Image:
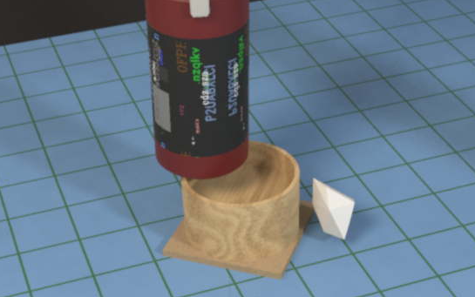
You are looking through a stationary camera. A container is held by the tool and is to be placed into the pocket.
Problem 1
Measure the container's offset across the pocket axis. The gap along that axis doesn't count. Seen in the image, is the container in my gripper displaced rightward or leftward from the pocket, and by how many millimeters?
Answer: Leftward, 21.2 mm

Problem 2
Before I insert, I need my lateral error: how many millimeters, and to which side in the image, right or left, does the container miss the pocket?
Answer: 21.2 mm, left

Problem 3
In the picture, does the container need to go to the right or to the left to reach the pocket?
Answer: It needs to go to the right.

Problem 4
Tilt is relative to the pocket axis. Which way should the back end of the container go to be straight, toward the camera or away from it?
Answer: Away from the camera, by 1.5°.

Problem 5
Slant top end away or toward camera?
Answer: away

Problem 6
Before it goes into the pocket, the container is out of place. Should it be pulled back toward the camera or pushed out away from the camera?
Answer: Pulled back
